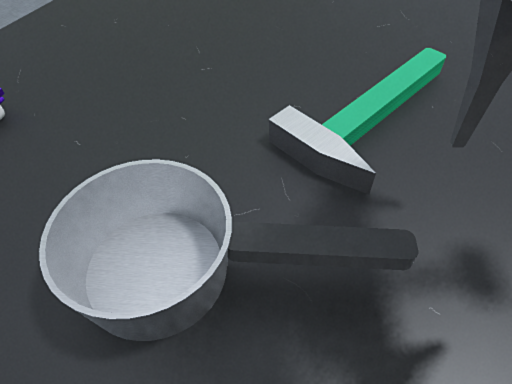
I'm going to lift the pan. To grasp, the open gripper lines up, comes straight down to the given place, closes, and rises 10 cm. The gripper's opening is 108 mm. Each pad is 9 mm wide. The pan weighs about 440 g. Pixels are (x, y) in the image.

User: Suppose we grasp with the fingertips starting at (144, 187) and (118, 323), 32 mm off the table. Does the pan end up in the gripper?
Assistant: No
